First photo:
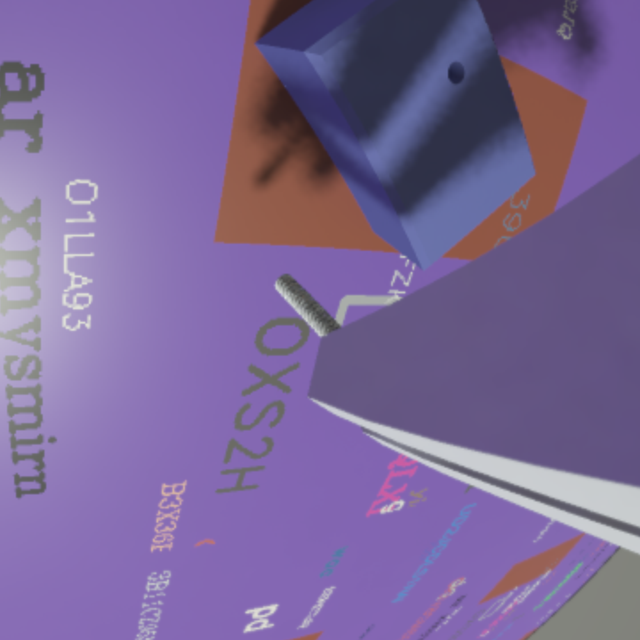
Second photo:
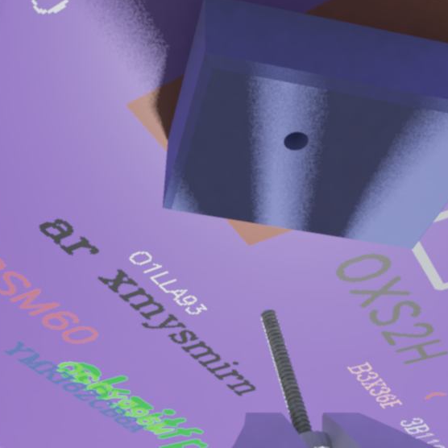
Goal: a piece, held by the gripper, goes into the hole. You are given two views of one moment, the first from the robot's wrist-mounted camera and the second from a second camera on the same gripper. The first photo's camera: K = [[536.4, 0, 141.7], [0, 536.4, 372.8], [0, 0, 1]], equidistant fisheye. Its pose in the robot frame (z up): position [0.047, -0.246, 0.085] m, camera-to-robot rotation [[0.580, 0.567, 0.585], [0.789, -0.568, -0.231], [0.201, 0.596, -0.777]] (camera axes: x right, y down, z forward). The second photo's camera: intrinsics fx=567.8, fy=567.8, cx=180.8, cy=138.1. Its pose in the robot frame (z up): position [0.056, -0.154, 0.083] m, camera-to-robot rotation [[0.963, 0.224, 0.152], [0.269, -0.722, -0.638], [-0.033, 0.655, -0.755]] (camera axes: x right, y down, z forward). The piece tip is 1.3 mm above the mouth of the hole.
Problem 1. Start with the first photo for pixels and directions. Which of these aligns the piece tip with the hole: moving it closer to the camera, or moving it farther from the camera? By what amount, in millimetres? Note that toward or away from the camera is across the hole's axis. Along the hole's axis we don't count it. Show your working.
The first photo: tip at (283, 281), hole at (456, 72)
The second photo: tip at (267, 313), hole at (296, 141)
Let g be the gap along the axis, d the offset away from the first photo's camera, and s the offset downward in the first photo
s ≈ 39.6 mm
In the first photo it looks -16.8 mm out along the axis: 0.68 g + 0.69 d - 0.25 s = -16.8
In the second photo it looks -10.7 mm across the axis (right is positive): 1.0 d + 0.02 s = -10.7
Solving: g = 1.5 mm, d = -11.5 mm
=> 11.5 mm farther
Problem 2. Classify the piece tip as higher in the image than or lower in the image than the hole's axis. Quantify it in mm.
39.6 mm lower
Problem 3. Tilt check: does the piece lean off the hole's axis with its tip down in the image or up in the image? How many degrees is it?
2° up
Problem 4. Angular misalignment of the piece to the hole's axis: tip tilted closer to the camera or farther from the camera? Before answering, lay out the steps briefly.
If it were straight, the piece would be seen about 38° from end-on
It's seen about 48° from end-on
Its tail end leans 48 - 38 = 10° farther from the camera, so its tip points closer to the camera
=> closer
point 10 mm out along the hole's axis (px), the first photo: (505, 87)
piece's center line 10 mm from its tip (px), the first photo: (323, 323)
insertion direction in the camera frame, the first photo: [-0.20, -0.60, 0.78]
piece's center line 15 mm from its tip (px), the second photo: (291, 392)
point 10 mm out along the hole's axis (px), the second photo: (305, 193)
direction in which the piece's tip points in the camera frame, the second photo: [-0.15, -0.63, 0.76]
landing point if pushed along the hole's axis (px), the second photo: (267, 307)
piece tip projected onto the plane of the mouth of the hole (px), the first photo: (279, 277)
